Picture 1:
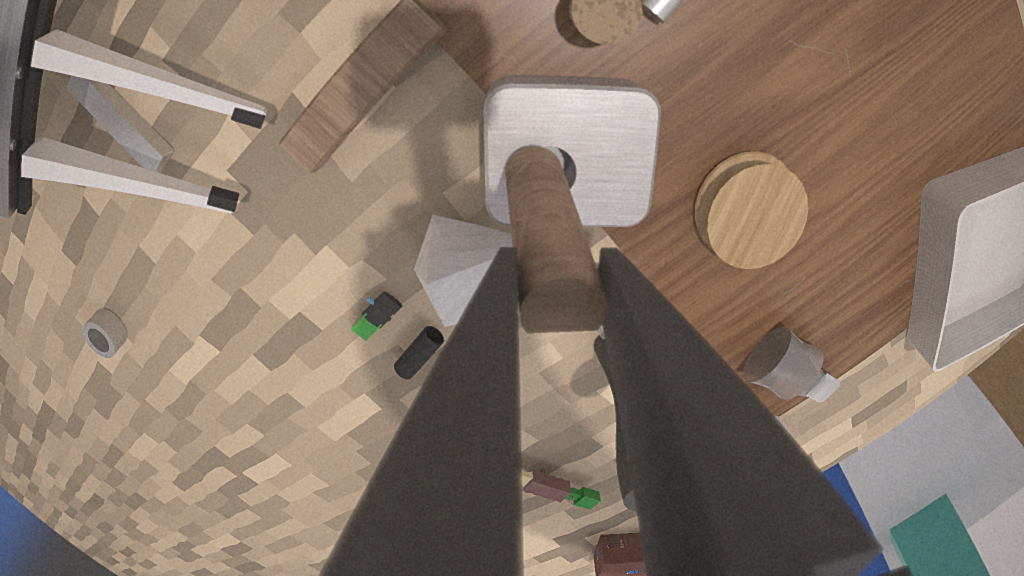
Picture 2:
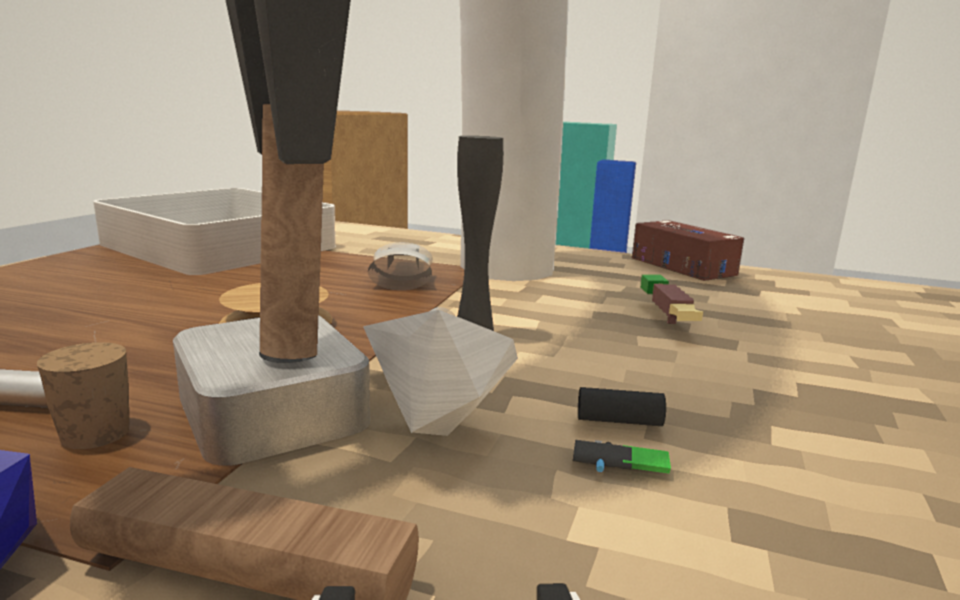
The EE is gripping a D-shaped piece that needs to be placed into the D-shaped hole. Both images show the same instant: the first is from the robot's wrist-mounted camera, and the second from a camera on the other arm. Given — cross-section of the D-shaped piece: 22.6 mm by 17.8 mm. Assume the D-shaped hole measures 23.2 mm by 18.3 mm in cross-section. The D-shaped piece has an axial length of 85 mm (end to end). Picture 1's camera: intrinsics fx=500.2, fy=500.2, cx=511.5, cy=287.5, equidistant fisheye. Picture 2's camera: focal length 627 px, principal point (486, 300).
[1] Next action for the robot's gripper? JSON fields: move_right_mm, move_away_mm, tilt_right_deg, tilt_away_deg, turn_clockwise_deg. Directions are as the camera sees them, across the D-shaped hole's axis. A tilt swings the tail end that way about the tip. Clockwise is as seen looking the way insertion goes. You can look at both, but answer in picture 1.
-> {"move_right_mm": 5.6, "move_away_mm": 2.3, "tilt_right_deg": -2, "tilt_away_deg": -6, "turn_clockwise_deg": 0}
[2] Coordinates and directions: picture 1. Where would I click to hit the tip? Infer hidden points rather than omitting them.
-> (533, 172)
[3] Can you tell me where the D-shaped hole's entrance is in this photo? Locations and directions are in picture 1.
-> (548, 173)
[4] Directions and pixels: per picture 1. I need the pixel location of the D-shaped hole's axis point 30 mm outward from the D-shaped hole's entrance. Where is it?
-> (553, 201)
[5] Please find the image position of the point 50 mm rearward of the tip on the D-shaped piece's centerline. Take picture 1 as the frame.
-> (548, 239)
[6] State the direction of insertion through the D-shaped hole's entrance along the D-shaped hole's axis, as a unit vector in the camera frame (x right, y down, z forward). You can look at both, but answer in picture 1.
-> [0.00, -0.53, 0.85]
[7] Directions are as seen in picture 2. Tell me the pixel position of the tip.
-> (291, 349)
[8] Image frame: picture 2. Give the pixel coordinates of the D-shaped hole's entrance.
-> (291, 351)
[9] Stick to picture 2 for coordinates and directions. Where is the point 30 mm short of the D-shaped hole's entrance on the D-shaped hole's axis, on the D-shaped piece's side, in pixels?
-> (286, 274)
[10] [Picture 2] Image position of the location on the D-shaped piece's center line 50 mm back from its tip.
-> (295, 213)
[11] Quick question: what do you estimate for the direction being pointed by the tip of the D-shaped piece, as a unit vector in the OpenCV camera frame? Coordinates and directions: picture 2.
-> [-0.09, 0.97, 0.20]
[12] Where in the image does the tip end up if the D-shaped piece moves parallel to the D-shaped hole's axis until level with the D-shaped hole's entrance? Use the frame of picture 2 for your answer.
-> (292, 357)
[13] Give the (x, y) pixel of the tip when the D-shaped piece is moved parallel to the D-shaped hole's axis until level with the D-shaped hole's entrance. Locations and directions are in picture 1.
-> (533, 170)
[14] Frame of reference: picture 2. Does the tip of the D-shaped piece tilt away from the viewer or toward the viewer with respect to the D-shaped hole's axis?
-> toward
